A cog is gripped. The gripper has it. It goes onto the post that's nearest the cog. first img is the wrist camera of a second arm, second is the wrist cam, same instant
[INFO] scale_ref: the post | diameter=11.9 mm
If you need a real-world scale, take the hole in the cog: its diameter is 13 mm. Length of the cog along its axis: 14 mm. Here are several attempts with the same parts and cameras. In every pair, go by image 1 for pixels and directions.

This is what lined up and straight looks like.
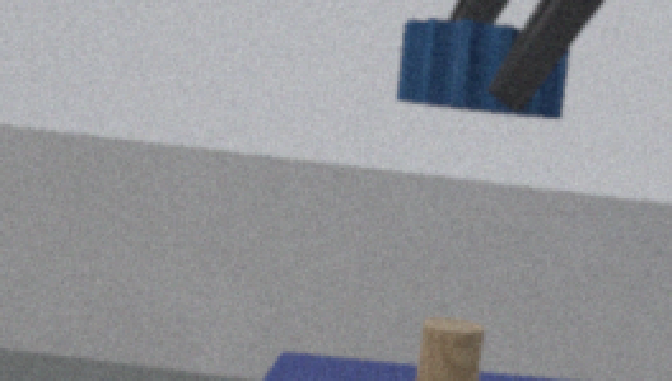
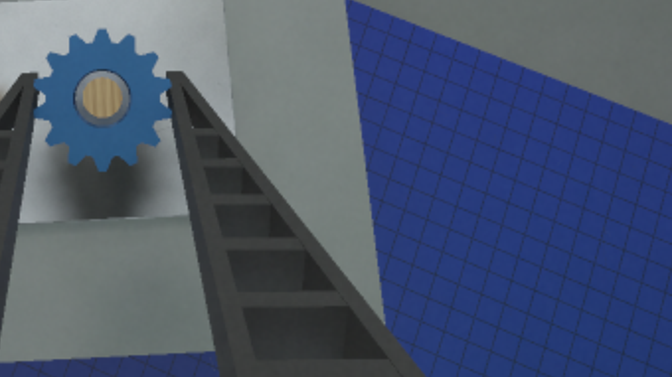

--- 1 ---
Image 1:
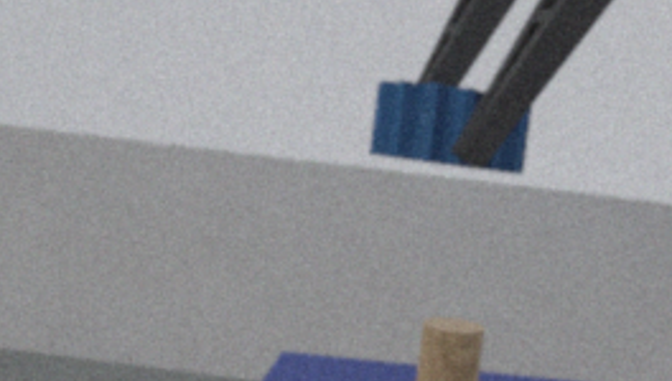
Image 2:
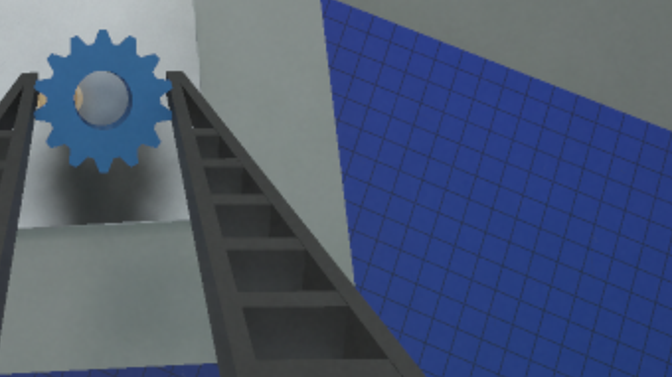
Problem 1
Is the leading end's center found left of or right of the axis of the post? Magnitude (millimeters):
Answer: left, 5.1 mm

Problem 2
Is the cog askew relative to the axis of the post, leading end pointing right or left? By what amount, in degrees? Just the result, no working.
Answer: left, 1.1°

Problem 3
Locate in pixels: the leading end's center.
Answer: [446, 164]

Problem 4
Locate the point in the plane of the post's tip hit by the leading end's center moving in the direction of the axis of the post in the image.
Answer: [429, 309]

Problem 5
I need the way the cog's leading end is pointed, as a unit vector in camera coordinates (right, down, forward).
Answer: [-0.13, 0.99, 0.05]

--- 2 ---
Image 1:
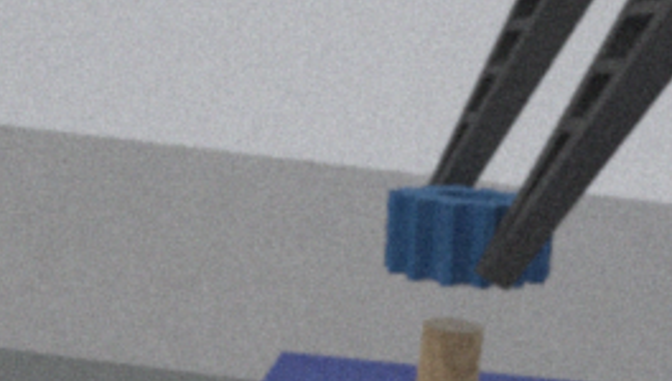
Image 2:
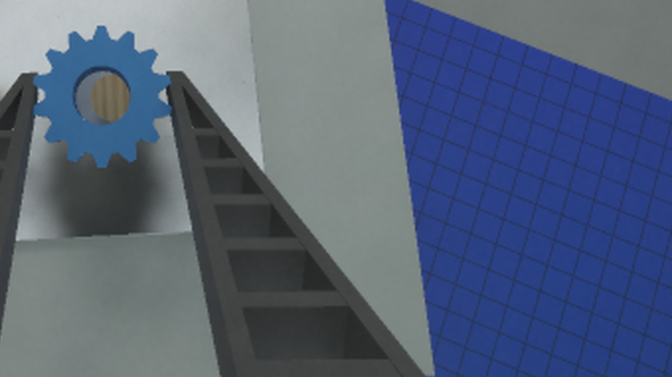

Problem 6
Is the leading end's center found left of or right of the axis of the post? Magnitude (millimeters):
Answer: right, 1.3 mm

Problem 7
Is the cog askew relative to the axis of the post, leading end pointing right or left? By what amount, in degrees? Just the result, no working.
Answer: right, 2.6°

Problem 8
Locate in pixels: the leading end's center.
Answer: [466, 271]

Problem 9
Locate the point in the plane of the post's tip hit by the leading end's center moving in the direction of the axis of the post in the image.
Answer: [460, 328]

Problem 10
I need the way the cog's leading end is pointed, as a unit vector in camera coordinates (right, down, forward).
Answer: [-0.07, 0.99, 0.14]
